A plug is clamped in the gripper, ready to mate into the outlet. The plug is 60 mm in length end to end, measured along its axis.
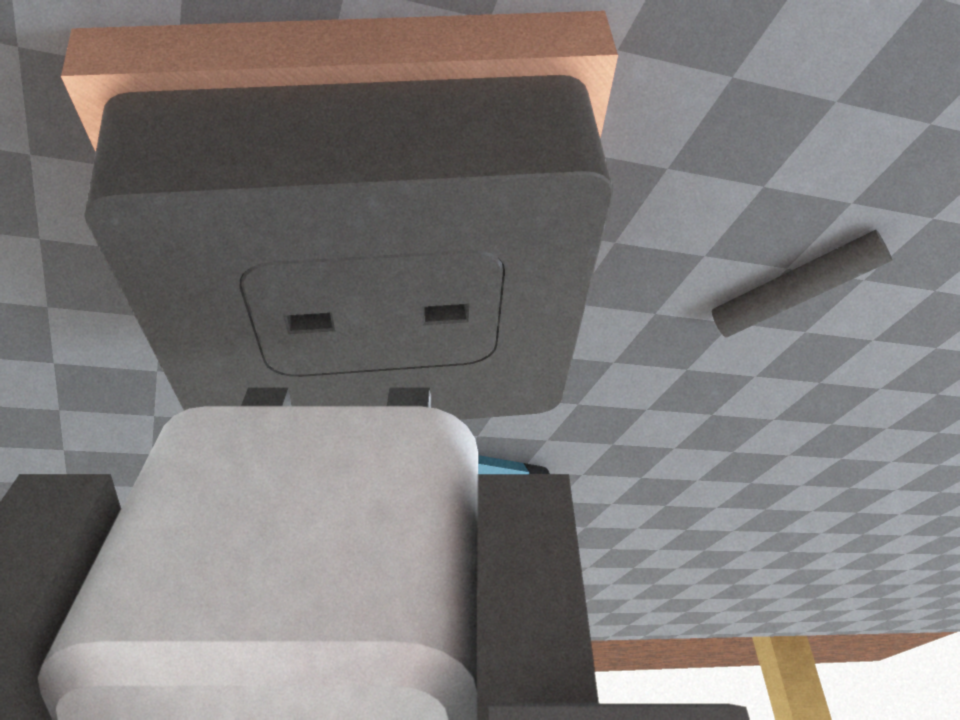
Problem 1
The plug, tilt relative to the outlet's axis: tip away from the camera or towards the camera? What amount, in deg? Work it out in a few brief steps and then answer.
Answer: If it were straight, the plug would be seen about 60° from end-on
It's seen about 36° from end-on
Its tail end leans 60 - 36 = 24° towards the camera, so its tip points away from the camera
=> 24° away
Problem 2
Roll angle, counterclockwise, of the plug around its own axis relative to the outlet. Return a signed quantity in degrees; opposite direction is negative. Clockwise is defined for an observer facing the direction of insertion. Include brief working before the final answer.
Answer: Across its tip, its midline runs from (250, 395) to (430, 395)
Matched to the outlet, that would run from (250, 394) to (430, 397)
So it's rolled about 1° counterclockwise
=> +1
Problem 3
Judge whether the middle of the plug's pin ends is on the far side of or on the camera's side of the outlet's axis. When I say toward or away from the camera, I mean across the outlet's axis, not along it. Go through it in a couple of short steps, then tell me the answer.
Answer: Tip at (340, 395), outlet at (378, 319)
Gap along the axis ≈ 12.1 mm
Pushed straight in, it lands at (338, 332)
Its miss has a component of 11.8 px away from the camera
Scale that way ≈ 3.48 px/mm
Offset = 11.8 / 3.48 = 3.4 mm
=> far side
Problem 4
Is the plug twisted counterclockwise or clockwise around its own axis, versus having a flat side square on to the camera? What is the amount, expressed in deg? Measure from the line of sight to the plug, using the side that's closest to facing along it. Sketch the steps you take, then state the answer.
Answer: Across its tip, its midline runs from (250, 395) to (430, 395)
Square to the camera, that would run from (250, 375) to (428, 415)
So it's rolled about 16° counterclockwise
=> 16° counterclockwise
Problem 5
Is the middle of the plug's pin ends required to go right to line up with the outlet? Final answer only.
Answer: yes
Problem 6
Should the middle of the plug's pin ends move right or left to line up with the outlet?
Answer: right
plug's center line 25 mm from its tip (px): (315, 504)
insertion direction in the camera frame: [-0.11, -0.84, 0.53]
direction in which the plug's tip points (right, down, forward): [0.00, -0.54, 0.84]
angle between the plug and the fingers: 0°
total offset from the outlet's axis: 7.3 mm
